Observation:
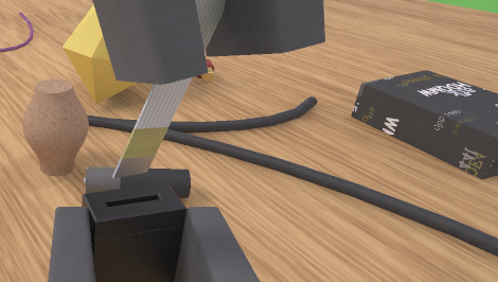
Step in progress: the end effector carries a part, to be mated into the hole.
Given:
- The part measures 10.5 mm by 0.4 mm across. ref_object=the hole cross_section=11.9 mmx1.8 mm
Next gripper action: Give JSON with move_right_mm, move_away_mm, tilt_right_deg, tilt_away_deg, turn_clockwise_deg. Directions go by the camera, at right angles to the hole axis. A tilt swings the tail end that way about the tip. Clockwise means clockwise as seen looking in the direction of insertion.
{"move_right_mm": 1.1, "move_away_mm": 9.5, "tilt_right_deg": -18, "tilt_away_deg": -9, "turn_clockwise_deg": 28}
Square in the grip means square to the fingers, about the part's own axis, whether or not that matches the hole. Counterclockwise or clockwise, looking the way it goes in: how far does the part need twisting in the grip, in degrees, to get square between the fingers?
clockwise, 28 degrees
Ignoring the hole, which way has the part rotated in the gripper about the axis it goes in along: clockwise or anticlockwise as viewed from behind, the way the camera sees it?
anticlockwise
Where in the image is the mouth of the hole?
[133, 199]
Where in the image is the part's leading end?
[130, 174]
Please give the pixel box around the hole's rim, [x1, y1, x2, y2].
[105, 193, 160, 206]
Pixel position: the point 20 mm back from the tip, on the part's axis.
[175, 75]
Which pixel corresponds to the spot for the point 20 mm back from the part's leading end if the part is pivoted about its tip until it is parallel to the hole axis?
[139, 73]
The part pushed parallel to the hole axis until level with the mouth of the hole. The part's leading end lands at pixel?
[125, 227]
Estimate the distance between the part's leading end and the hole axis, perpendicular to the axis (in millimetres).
10
